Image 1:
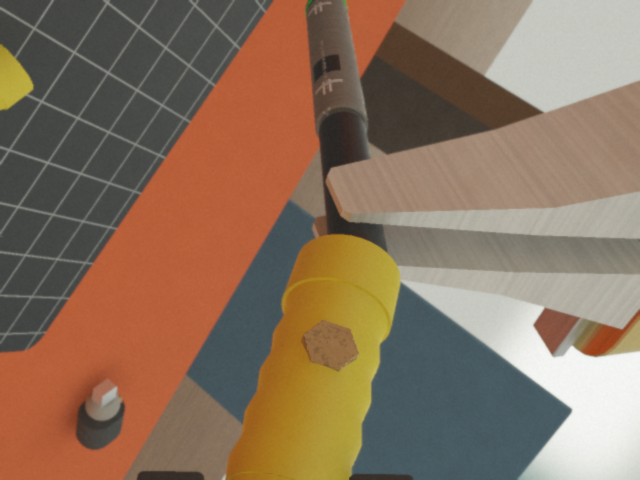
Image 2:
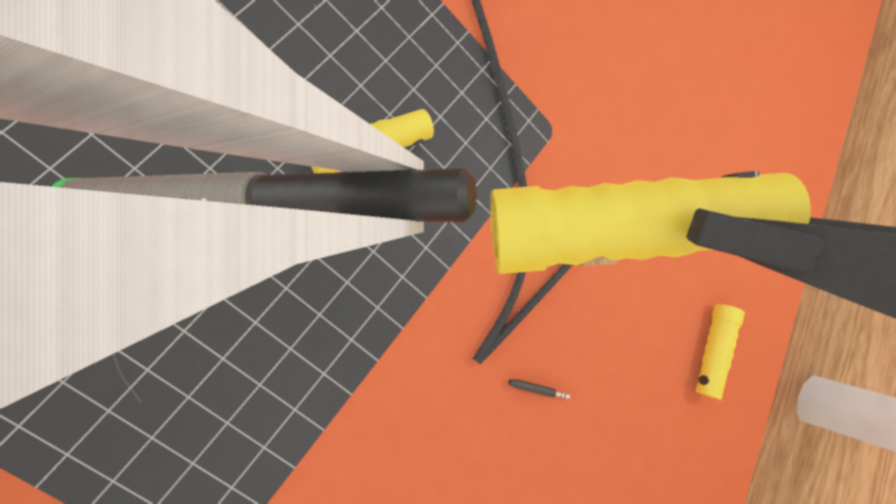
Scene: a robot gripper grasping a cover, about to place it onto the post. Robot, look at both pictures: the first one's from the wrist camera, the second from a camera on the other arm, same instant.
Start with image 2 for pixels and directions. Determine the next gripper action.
Tilt the cover's tail end 5° toward the bottom of the picture and 16° nearer to the camera, pivoting on its leading end. Move the cover 9.8 mm toward the top of the picture and 5.6 mm nearer to the camera. Then guide it straight on.
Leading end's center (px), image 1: (348, 271)
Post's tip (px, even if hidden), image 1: (362, 288)
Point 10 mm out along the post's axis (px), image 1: (367, 321)
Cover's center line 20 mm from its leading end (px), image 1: (326, 345)
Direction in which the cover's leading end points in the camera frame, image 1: [0.24, -0.69, 0.68]
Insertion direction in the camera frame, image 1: [-0.05, -0.68, 0.73]
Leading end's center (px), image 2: (494, 232)
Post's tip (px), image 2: (472, 195)
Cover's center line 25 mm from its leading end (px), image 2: (587, 224)
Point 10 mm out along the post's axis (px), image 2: (510, 194)
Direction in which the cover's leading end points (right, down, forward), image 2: [-1.00, 0.08, 0.03]
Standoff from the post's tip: 4.8 mm
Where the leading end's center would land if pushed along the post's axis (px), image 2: (477, 231)
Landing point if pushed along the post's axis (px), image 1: (346, 256)
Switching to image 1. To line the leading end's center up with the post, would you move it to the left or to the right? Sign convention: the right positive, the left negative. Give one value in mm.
2.8
